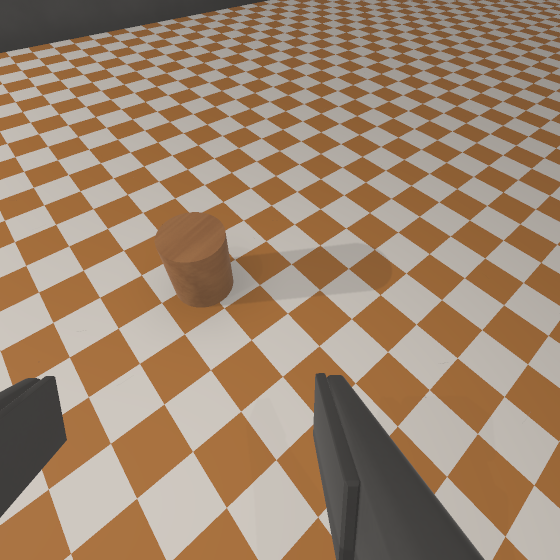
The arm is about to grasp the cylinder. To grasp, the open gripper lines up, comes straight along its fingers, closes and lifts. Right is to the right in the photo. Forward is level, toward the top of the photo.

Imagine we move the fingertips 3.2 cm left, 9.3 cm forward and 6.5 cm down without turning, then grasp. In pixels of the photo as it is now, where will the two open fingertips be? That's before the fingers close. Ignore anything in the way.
[131, 269] and [236, 269]

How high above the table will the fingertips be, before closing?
4.2 cm

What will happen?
It slips out as the fingers close.
